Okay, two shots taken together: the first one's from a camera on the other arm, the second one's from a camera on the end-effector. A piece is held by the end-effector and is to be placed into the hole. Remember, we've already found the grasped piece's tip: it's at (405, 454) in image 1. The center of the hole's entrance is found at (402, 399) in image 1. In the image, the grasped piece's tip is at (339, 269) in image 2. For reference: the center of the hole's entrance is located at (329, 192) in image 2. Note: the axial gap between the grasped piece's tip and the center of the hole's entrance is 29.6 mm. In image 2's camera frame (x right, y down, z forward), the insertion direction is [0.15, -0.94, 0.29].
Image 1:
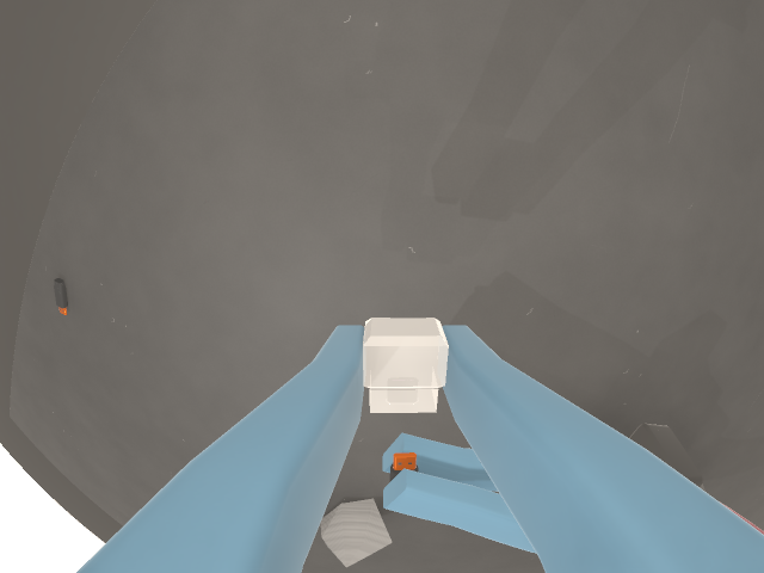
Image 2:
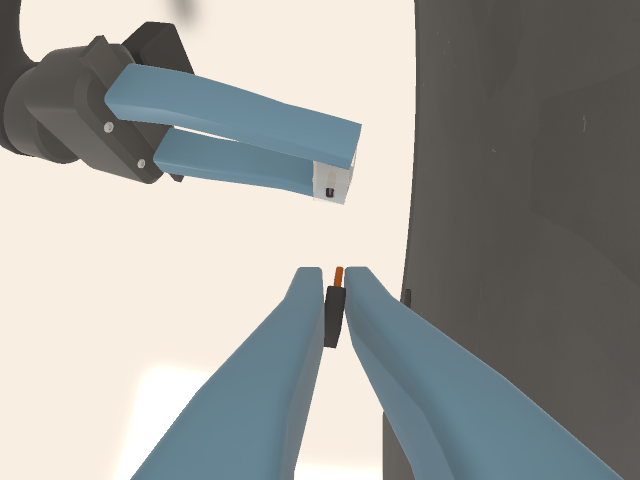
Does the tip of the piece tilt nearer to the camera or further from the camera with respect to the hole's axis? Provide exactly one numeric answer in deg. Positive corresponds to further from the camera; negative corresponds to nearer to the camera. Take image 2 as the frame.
0.0

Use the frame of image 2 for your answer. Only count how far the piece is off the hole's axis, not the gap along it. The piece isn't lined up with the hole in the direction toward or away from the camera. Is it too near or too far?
Too near

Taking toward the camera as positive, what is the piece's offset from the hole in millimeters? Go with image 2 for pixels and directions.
2.3 mm

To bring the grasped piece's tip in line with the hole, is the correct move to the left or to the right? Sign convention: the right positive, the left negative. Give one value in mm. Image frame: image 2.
-7.6

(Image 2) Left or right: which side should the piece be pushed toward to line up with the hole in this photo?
left

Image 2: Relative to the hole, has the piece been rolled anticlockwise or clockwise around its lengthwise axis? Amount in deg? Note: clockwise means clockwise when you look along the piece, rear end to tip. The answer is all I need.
Clockwise, 0.4°

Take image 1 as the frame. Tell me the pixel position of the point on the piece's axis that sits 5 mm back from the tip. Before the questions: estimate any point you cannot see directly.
(404, 464)

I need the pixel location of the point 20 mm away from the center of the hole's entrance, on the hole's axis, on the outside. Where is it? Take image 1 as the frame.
(400, 449)

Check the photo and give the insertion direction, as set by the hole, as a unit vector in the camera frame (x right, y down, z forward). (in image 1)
[0.00, -0.95, -0.30]

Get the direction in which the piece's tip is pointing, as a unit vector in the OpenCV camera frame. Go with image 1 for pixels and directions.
[0.00, -0.95, -0.30]

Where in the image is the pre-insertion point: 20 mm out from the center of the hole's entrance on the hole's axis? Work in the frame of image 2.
(322, 241)

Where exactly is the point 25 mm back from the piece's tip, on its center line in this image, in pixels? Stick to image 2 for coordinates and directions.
(329, 340)

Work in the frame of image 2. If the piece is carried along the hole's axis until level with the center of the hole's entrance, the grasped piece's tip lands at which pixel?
(349, 193)

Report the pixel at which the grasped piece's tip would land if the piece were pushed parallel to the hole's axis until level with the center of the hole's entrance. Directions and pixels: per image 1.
(408, 386)
